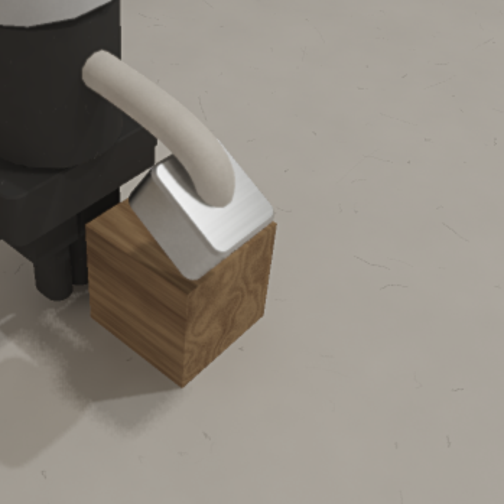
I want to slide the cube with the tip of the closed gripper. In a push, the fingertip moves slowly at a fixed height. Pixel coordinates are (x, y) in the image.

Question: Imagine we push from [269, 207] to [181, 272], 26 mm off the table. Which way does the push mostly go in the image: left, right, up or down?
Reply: left

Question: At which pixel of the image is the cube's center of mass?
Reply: [179, 272]

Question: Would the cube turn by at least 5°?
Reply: No.
